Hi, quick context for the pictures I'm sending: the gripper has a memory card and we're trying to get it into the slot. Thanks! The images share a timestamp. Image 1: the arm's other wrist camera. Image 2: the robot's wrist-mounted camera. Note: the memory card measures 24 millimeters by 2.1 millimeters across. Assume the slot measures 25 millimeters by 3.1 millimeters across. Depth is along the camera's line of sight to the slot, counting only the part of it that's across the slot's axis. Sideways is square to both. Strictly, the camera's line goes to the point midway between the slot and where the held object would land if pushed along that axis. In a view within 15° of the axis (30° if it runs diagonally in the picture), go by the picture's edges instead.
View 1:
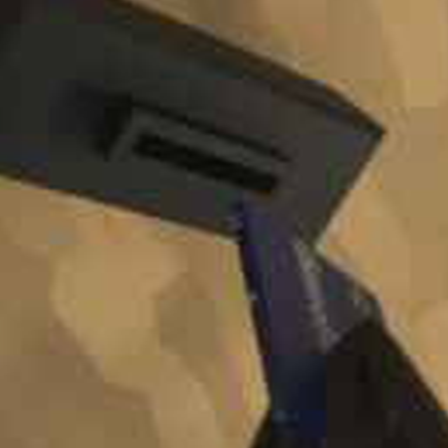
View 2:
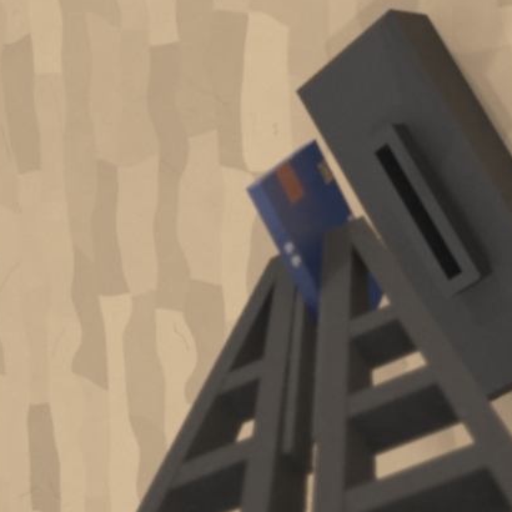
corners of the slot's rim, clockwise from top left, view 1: [141, 130], [282, 178], [270, 197], [128, 152]

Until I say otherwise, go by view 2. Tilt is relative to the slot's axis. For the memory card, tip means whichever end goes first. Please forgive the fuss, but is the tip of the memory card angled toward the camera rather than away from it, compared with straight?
No

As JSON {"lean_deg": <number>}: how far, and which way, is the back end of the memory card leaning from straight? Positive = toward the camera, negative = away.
{"lean_deg": 20.1}
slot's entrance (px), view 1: [209, 165]

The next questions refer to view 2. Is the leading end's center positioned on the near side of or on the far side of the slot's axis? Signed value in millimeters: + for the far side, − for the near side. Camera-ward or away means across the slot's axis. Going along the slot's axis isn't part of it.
1

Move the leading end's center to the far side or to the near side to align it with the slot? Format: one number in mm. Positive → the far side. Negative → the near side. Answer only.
-1
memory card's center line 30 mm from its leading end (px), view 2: [304, 272]
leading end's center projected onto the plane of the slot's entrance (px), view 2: [411, 201]
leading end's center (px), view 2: [346, 215]
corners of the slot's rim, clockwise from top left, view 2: [373, 152], [387, 142], [463, 272], [448, 281]
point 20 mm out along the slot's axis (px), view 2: [355, 225]

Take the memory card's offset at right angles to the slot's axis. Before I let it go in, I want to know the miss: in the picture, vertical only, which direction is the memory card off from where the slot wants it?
Up

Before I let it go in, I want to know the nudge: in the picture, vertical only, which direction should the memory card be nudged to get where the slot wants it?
Down
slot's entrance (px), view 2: [417, 211]

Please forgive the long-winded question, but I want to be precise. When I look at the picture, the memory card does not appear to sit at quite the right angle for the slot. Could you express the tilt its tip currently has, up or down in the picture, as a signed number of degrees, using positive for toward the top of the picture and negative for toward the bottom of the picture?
+11.0°
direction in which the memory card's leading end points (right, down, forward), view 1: [-0.22, -0.74, 0.64]
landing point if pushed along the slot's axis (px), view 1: [220, 169]
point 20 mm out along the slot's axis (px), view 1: [292, 247]
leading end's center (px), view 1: [306, 253]

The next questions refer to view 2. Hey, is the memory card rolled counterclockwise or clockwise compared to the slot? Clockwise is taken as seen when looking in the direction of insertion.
clockwise
